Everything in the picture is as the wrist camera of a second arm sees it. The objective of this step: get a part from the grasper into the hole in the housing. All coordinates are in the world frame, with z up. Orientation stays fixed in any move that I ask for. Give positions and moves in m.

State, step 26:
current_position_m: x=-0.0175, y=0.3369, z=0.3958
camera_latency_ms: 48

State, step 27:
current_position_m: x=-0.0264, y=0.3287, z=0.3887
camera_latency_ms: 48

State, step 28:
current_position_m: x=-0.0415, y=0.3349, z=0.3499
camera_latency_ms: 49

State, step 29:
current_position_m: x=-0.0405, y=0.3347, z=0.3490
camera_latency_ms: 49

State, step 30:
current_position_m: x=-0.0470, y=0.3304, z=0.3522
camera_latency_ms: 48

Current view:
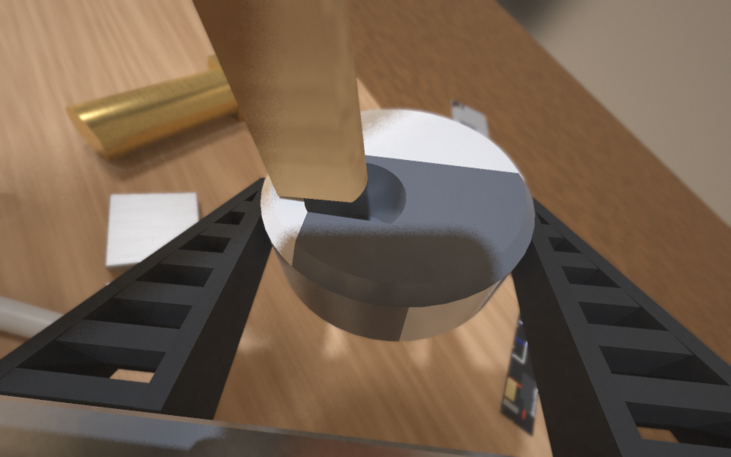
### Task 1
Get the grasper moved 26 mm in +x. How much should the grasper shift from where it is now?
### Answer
x=0.0260, y=0.0000, z=0.0000
